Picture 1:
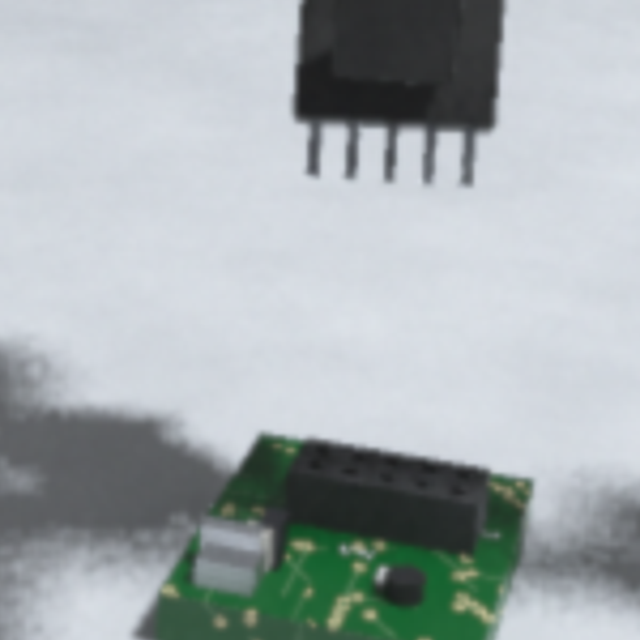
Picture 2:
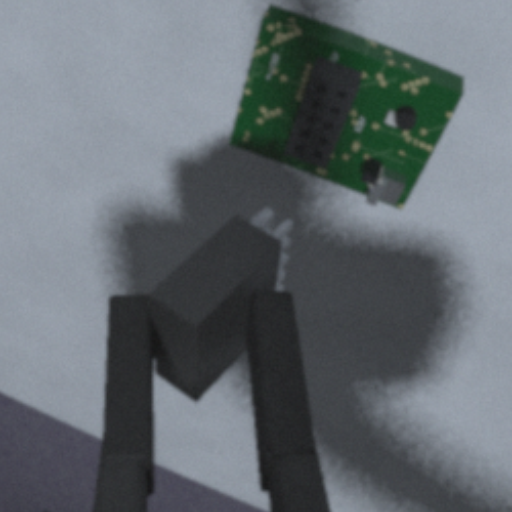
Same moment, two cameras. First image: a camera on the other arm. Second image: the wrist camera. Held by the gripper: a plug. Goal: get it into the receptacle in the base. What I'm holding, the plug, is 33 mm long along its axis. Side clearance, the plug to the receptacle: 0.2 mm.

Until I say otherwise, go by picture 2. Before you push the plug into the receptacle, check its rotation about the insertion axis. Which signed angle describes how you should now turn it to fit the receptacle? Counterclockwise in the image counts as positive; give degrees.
-10°

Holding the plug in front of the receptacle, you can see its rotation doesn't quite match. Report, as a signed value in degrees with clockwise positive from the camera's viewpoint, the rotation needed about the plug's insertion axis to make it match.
+10 degrees

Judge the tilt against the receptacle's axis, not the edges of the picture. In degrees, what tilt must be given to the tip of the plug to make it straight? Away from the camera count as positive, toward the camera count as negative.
+4°

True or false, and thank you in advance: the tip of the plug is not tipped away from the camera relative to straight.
True

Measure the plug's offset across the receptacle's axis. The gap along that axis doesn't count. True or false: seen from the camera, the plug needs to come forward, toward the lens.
True

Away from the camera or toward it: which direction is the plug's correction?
Toward the camera.

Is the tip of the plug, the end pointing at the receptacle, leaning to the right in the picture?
Yes
